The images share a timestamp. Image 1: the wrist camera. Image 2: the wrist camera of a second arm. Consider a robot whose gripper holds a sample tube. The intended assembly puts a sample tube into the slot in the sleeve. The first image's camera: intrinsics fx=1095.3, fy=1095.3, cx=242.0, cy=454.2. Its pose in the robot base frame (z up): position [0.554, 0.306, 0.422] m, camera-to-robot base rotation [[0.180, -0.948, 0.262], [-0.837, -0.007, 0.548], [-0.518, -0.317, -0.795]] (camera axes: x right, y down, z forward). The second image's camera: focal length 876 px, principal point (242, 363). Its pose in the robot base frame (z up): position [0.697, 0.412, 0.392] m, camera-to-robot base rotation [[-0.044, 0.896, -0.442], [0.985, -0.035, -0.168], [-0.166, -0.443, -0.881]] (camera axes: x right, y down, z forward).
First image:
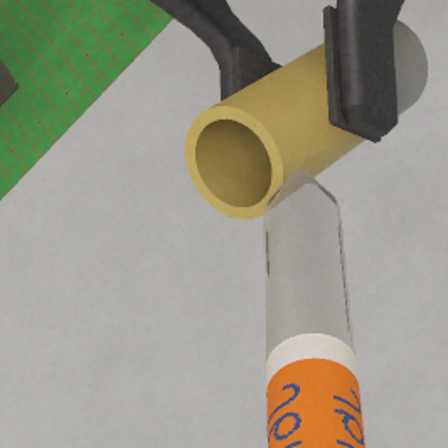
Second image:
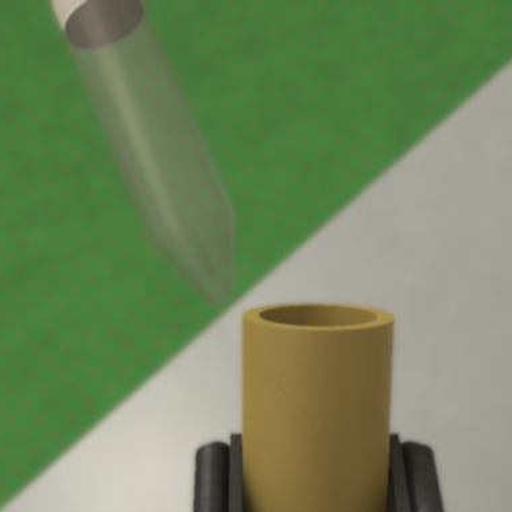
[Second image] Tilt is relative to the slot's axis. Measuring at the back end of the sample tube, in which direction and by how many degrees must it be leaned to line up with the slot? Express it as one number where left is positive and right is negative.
-23°
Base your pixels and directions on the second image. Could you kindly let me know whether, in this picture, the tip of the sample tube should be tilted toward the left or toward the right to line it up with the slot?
The tip should be tilted toward the left.
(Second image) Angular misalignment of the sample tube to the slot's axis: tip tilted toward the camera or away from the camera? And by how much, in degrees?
Toward, 24°
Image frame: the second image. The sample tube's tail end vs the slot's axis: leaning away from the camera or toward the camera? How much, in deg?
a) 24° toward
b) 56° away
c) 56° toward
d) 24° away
d
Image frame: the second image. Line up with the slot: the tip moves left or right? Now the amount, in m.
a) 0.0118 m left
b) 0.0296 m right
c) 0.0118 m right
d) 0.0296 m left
c
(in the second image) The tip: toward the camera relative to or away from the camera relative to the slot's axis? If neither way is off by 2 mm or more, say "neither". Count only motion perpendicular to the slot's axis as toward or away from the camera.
Away
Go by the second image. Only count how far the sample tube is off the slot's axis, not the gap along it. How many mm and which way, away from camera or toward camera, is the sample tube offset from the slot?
4.7 mm away from the camera.
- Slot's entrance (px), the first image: (233, 164)
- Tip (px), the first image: (299, 177)
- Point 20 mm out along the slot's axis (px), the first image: (160, 211)
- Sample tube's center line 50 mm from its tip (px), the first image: (313, 407)
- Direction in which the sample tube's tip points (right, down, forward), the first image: [0.00, -0.74, 0.68]
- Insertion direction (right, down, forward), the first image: [0.53, -0.52, 0.67]
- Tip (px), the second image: (223, 301)
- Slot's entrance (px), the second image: (317, 315)
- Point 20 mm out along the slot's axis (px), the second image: (321, 147)
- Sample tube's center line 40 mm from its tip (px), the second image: (111, 38)
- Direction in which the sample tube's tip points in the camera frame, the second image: [0.38, 0.91, -0.18]
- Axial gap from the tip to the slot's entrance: 0.0009 m
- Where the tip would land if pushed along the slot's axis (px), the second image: (223, 308)
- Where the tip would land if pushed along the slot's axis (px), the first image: (302, 175)
